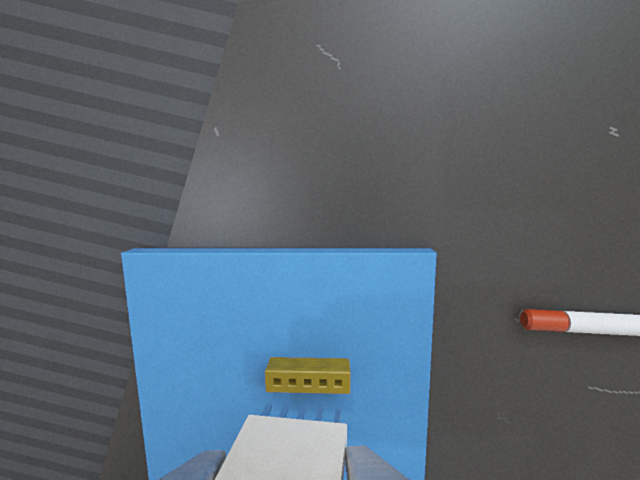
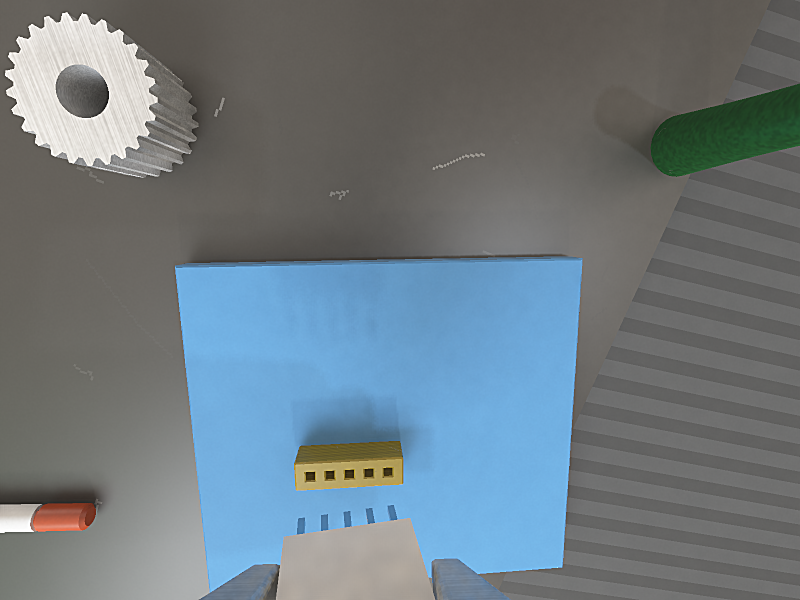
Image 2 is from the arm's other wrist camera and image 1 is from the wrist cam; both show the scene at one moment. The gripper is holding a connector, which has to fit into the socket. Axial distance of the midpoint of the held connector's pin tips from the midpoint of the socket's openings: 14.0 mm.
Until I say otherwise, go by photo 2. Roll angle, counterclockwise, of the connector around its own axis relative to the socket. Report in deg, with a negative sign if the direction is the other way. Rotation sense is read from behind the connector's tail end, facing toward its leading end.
0.6
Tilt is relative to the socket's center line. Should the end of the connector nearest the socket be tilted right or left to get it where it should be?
right
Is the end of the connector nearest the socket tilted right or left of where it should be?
left
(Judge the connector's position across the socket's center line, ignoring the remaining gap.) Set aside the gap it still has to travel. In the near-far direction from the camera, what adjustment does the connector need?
Move it nearer the camera.
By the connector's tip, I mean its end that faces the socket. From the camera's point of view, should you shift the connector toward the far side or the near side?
The near side
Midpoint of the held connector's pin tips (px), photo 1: (303, 408)
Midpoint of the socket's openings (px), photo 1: (307, 382)
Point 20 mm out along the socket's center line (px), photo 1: (300, 427)
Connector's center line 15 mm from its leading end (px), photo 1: (290, 450)
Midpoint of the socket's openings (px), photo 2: (349, 474)
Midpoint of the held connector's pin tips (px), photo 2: (347, 514)
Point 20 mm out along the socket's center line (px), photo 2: (345, 529)
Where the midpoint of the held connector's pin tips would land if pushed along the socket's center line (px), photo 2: (349, 478)
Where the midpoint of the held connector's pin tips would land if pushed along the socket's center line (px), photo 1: (307, 380)
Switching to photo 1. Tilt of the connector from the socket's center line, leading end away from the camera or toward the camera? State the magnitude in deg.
Toward, 1.1 degrees
